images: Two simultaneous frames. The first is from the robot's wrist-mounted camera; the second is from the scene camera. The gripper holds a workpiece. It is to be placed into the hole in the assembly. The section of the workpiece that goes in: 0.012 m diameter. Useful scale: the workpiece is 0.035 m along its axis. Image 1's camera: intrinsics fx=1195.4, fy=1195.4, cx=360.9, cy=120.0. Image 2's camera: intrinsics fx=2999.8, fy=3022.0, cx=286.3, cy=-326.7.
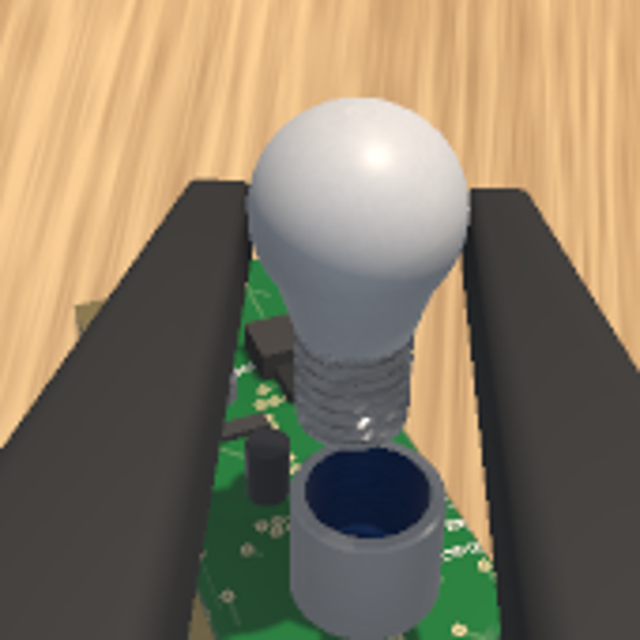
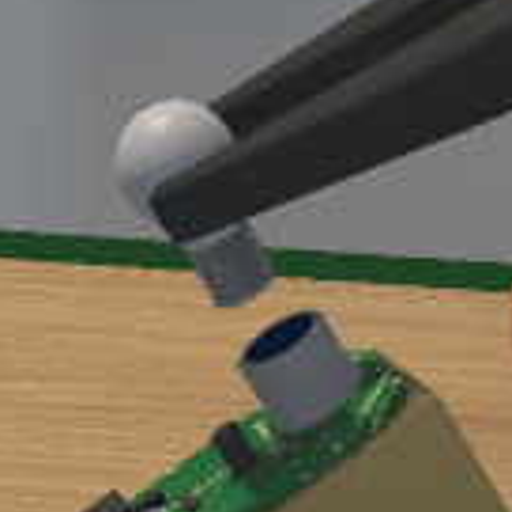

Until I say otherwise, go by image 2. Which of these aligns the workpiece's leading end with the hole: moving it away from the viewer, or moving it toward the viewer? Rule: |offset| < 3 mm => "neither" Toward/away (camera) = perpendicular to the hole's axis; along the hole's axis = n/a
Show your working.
Image 2: leading end at [246, 290], hole at [279, 338]
Image 1: leading end at [352, 411], hole at [367, 490]
Let g be the gap along the axis, d the offset away from image 2's camera, and s the offset to the right in image 2
s ≈ -0.5 mm
In image 2 it looks 9.5 mm out along the axis: 0.94 g + 0.33 d = 9.5
In image 1 it looks -1.9 mm across the axis (right is positive): 0.95 d + 0.32 s = -1.9
Solving: g = 10.7 mm, d = -1.8 mm
Answer: neither
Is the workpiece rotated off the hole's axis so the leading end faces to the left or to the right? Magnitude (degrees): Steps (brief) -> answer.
Leading end at [246, 290]
30 mm back along its center line: [162, 137]
If it were straight, that would be at [155, 141]
The difference has a component of 7.8 px to the right
At about 6.08 px/mm, that's 7.8 / 6.08 = 1.3 mm
Its rear end leans asin(1.3 / 30) = 2° that way, so its leading end points to the left
Answer: Left, 2°
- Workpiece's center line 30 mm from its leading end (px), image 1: [359, 161]
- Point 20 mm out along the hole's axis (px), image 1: [373, 338]
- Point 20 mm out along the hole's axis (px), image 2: [219, 240]
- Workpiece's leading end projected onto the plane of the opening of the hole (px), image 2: [278, 343]
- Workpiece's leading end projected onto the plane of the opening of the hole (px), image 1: [349, 489]
